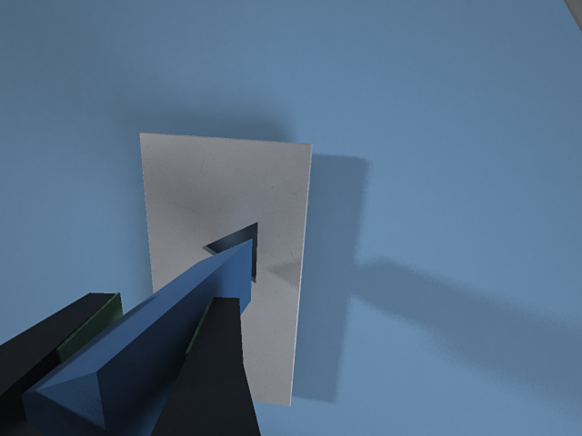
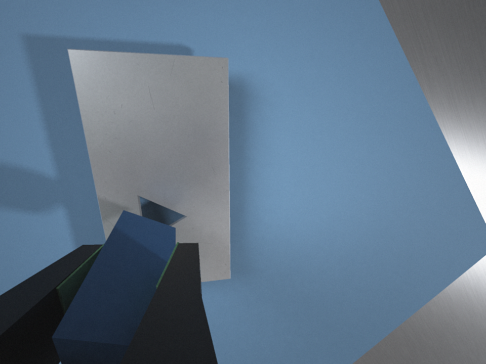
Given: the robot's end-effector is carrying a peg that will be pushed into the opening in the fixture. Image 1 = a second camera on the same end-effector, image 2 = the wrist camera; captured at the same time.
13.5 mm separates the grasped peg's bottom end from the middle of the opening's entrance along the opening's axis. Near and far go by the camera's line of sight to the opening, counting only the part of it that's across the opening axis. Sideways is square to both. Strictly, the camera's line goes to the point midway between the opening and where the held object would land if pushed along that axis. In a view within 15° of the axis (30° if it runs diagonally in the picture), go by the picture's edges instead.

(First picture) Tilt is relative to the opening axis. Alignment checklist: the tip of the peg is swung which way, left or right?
right

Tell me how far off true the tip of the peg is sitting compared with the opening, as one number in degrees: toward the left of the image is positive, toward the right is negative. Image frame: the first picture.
-7°

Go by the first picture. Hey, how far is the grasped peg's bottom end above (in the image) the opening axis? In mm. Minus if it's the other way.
-0.3

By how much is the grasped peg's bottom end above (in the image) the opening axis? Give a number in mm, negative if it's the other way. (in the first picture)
-0.3

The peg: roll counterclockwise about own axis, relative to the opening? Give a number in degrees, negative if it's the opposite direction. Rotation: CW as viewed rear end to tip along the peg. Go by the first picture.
0

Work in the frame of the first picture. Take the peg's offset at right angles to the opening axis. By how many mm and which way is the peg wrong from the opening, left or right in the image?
2.6 mm right

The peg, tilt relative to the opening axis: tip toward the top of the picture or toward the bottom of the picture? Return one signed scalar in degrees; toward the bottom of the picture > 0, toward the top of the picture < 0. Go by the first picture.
+1
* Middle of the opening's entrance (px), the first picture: (238, 251)
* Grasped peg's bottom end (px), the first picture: (233, 267)
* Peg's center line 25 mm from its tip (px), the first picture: (191, 307)
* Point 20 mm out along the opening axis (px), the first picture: (219, 275)
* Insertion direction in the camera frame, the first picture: [0.12, -0.27, 0.96]
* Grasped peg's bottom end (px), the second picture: (144, 231)
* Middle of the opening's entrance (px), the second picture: (156, 218)
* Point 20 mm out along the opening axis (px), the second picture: (146, 239)
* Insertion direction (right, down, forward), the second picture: [-0.17, -0.28, 0.94]
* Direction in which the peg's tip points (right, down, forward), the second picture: [-0.28, -0.29, 0.92]
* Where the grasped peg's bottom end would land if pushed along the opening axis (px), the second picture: (151, 218)
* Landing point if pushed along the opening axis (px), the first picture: (244, 252)
